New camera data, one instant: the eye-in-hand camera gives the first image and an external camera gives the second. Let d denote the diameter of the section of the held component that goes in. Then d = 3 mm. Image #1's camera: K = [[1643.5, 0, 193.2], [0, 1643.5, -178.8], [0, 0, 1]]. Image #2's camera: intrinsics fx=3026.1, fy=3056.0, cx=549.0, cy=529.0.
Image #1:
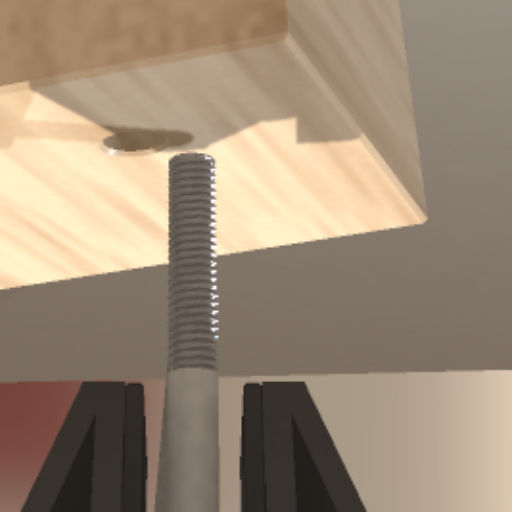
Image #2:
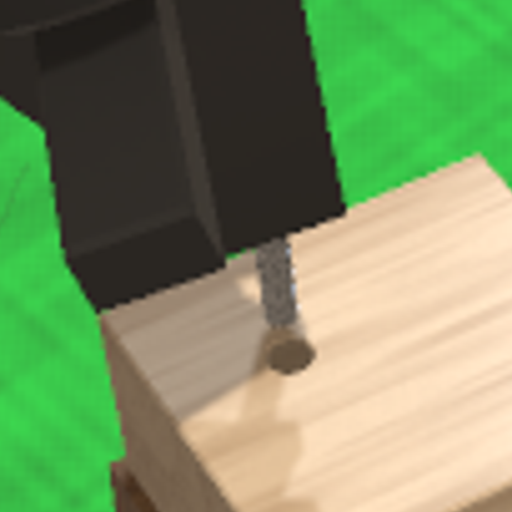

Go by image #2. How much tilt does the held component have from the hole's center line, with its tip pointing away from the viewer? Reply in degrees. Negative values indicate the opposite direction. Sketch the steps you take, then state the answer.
If it were straight, the held component would be seen about 46° from end-on
It's seen about 43° from end-on
Its tail end leans 46 - 43 = 3° toward the viewer, so its tip points away from the viewer
Final answer: 3
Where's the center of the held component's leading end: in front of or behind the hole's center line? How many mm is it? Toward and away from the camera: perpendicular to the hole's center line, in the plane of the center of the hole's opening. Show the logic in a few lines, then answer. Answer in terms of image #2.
Image #2: tip at [281, 315], hole at [289, 354]
Image #1: tip at [192, 160], hole at [134, 144]
Let g be the gap along the axis, d the offset away from image #2's camera, and s the offset to the right in image #2
s ≈ -0.2 mm
In image #2 it looks 3.3 mm out along the axis: 0.71 g + 0.71 d = 3.3
In image #1 it looks 3.5 mm across the axis (right is positive): 1.0 d - 0.03 s = 3.5
Solving: g = 1.2 mm, d = 3.5 mm
Final answer: Behind, 3.5 mm
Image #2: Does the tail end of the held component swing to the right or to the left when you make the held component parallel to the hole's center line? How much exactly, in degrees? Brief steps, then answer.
Tip at [281, 315]
10 mm back along its center line: [269, 230]
If it were straight, that would be at [268, 226]
The difference has a component of 0.3 px to the right
At about 12.42 px/mm, that's 0.3 / 12.42 = 0.0 mm
Its tail end leans asin(0.0 / 10) = 0° that way
Final answer: 0 degrees
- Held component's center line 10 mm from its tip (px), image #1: [192, 325]
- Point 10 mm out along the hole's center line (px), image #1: [141, 307]
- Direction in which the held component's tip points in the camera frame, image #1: [0.00, -0.86, 0.52]
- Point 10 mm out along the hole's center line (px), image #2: [277, 266]
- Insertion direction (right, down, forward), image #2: [0.04, 0.66, 0.75]
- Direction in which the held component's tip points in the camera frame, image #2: [0.02, 0.62, 0.79]
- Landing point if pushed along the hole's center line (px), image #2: [283, 325]
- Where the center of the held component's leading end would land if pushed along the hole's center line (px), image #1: [190, 140]
